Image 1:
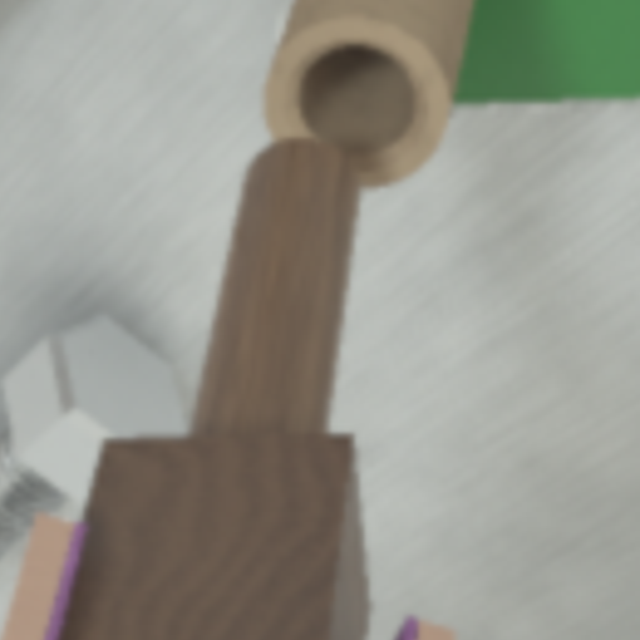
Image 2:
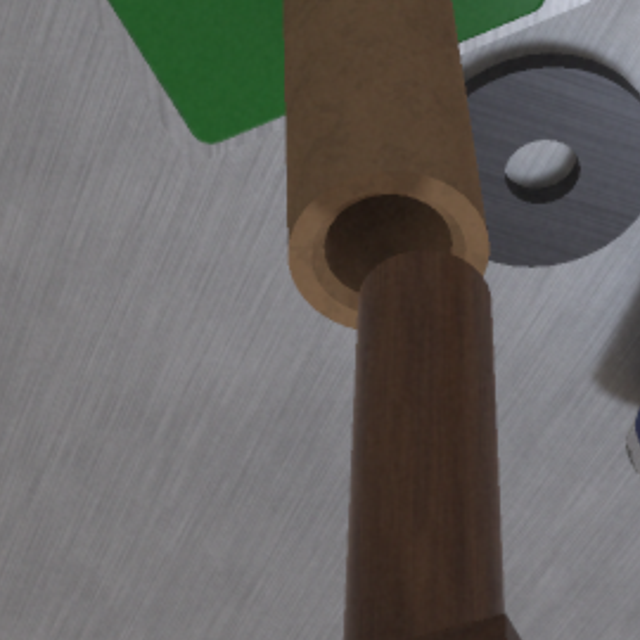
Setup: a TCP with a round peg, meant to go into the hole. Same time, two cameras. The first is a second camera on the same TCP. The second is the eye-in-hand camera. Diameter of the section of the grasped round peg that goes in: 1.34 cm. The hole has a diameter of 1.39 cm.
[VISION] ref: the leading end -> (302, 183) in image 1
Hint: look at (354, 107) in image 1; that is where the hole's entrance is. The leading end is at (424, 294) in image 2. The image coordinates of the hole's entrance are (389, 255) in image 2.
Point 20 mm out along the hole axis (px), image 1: (327, 205)
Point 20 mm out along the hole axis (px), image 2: (399, 380)
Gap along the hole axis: 12 mm
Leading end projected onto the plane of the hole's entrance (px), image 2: (417, 224)
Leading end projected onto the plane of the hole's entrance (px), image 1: (319, 127)
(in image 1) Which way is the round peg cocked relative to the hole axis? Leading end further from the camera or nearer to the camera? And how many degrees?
0 deg
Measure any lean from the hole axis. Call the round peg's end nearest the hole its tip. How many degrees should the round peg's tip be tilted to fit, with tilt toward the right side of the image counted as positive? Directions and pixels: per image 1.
4°
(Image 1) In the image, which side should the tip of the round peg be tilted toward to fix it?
Right
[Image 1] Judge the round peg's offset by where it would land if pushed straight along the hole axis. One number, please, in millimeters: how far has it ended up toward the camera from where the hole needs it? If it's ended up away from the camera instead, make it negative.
-4 mm
